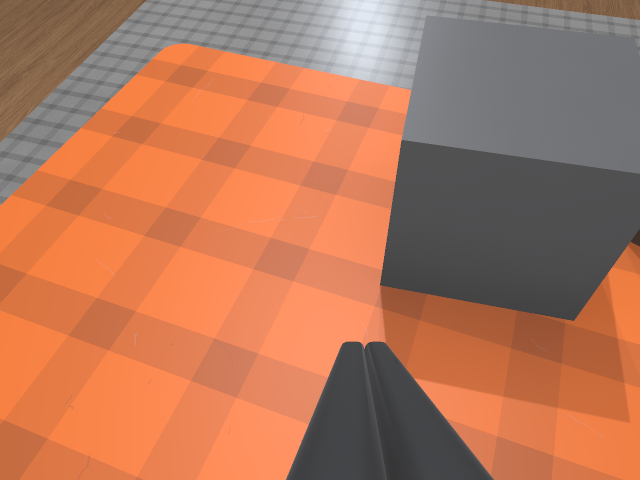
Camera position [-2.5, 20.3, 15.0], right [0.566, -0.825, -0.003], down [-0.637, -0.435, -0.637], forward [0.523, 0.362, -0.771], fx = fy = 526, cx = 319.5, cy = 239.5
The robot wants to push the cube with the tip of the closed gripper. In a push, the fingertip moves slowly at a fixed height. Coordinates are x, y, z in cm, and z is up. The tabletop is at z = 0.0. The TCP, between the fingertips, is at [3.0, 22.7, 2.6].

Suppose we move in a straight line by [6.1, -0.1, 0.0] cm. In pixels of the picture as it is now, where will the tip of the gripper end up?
[466, 223]

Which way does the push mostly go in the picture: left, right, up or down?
up

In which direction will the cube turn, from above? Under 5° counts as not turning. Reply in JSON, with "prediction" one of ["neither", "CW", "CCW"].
{"prediction": "neither"}
